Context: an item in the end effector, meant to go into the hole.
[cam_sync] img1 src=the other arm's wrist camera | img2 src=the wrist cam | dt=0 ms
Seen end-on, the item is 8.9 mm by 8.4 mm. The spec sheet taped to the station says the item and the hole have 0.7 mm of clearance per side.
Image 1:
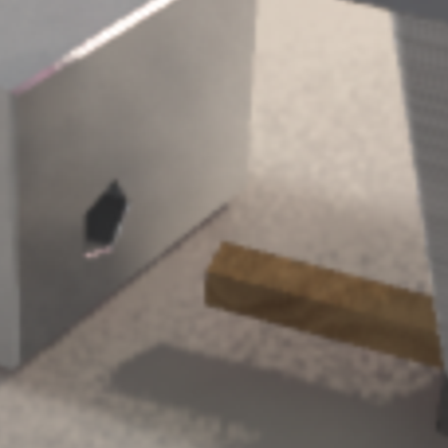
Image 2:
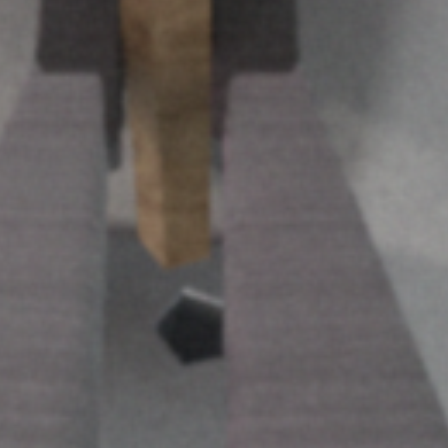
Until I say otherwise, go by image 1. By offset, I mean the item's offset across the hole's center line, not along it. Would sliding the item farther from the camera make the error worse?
Yes
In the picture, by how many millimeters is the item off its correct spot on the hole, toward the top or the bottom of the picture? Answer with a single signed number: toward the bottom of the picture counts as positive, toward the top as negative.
+1.5 mm
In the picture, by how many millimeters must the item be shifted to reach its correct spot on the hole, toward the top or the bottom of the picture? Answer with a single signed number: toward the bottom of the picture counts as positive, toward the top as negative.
-1.5 mm
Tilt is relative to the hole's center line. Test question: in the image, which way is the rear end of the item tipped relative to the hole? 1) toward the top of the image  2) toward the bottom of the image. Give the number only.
1
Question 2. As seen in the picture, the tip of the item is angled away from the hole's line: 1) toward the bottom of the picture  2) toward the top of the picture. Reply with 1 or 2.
1
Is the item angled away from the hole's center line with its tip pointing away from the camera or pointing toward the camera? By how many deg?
Toward, 7 deg
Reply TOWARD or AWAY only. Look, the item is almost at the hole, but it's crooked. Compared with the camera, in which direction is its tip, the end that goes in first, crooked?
TOWARD
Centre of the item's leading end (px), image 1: [216, 274]
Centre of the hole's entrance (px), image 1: [106, 220]
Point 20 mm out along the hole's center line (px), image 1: [236, 269]
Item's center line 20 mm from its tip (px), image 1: [359, 311]
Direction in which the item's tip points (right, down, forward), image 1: [-0.95, -0.24, 0.19]
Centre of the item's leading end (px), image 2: [178, 237]
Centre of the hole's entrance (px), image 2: [197, 328]
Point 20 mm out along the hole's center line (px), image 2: [223, 259]
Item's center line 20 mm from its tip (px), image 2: [175, 151]
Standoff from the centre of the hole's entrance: 14.4 mm
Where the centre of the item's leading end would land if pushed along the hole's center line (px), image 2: [162, 288]
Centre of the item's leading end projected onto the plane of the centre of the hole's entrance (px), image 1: [125, 239]
